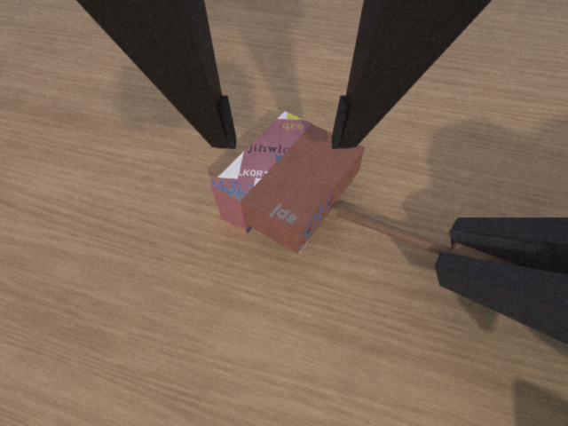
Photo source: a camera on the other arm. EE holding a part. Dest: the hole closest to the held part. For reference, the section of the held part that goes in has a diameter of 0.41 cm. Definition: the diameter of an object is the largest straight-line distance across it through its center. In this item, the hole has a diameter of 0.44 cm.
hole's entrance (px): (330, 200)
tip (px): (338, 211)
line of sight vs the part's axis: 78°
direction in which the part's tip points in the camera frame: [-0.87, -0.35, 0.34]
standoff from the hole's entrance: 4.9 mm
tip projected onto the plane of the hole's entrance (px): (327, 205)
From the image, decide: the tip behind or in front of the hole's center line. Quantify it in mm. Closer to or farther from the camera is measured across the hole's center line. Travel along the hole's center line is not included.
0.3 mm in front
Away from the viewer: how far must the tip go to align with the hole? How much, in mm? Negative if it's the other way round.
0.3
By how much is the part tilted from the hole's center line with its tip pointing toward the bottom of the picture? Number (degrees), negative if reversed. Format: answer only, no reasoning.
6
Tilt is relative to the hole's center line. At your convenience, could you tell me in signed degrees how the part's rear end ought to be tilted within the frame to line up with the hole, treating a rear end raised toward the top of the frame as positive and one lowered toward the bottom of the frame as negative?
-6°
